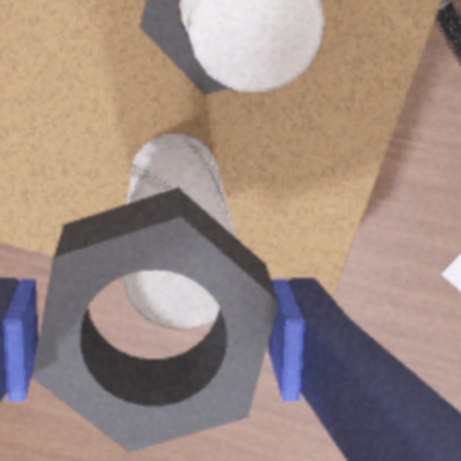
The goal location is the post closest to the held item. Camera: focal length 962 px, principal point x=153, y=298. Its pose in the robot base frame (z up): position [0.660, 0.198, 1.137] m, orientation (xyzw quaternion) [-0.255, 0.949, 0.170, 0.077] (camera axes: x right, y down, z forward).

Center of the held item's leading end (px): x=153, y=298
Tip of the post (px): x=181, y=275
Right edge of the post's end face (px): x=238, y=273
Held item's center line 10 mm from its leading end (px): x=153, y=321
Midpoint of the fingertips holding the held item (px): x=153, y=315
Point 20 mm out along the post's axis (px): x=185, y=322
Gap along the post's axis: 2.1 mm
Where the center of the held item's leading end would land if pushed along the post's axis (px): x=153, y=293
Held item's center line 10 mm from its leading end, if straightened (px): x=153, y=321
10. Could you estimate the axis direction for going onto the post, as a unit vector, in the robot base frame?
[0.24, 0.05, -0.97]
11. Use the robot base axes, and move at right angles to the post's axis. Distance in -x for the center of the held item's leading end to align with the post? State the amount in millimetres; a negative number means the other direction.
2.5
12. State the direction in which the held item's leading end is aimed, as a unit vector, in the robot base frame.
[0.24, 0.05, -0.97]
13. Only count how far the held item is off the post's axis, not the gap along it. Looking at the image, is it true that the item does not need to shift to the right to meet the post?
No
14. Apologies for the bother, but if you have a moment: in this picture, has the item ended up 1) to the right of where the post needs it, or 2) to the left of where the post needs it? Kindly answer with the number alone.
2
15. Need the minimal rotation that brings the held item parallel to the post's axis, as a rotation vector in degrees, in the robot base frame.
[0, 0, 0]
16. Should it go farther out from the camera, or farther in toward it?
Farther in toward the camera, 2.9 mm.
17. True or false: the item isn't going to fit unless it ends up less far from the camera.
True
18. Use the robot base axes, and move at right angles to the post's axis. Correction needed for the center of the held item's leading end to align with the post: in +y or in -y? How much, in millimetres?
4.8 mm -y
